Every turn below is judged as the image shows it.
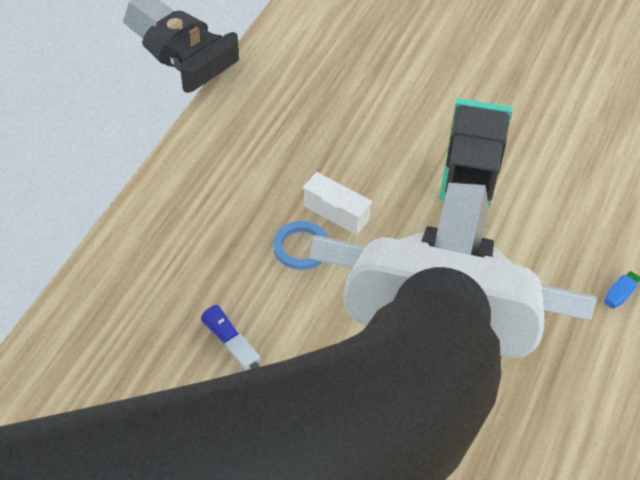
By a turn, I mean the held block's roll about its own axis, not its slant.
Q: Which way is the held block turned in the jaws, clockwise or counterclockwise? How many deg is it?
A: 13° counterclockwise
